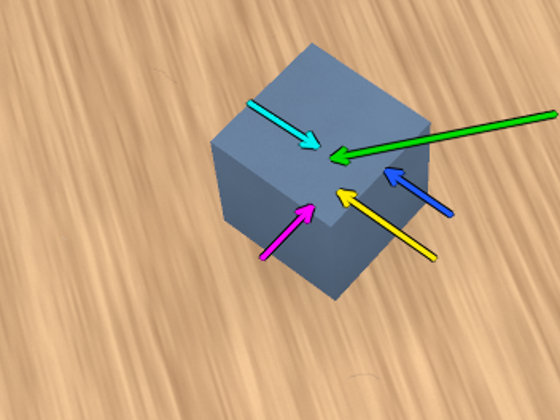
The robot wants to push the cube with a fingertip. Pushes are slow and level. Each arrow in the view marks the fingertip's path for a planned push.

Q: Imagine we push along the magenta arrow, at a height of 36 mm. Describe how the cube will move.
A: It slides, and turns counterclockwise by about 10° (seen from above).
